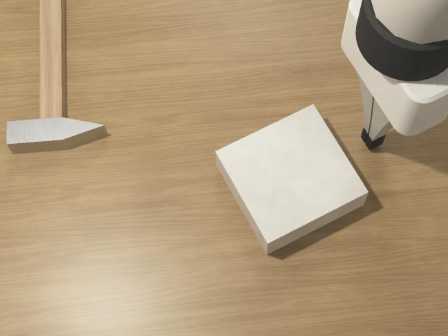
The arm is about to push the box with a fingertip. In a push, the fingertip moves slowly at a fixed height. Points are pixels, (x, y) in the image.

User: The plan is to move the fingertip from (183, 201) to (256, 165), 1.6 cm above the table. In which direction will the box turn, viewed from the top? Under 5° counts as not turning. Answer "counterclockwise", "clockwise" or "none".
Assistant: clockwise
